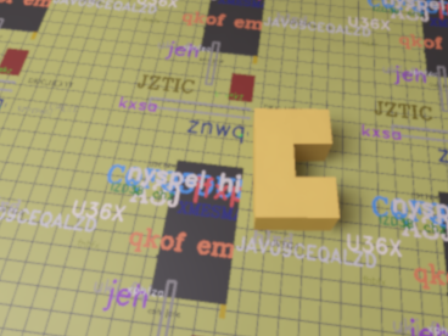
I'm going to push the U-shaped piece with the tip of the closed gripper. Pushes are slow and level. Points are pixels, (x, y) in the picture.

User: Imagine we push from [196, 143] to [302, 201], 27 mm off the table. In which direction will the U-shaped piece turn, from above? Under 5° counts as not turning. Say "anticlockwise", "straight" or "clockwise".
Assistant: anticlockwise
